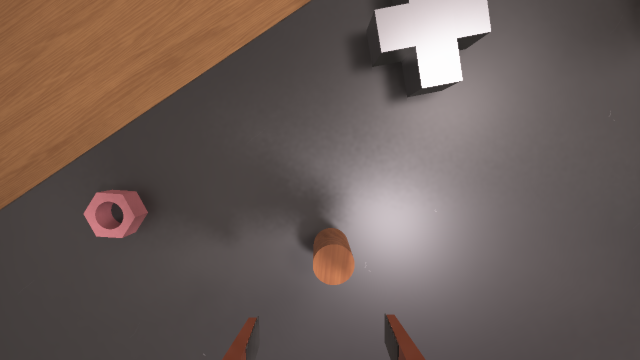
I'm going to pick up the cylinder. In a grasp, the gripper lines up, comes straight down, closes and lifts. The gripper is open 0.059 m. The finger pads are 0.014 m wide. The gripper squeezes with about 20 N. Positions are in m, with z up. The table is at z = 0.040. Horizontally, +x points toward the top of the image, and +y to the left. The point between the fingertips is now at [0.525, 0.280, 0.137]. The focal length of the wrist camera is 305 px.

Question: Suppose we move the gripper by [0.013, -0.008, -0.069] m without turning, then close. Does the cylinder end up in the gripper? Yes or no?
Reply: Yes

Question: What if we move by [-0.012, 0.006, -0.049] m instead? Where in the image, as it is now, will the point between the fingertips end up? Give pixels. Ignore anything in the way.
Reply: [311, 302]

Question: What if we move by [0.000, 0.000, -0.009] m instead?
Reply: [321, 318]

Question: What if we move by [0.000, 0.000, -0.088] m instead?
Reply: [320, 262]

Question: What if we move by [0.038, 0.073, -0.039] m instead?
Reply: [196, 228]

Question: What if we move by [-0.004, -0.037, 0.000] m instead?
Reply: [398, 336]

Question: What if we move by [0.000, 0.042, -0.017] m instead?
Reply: [242, 310]

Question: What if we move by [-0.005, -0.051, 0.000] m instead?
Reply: [429, 339]
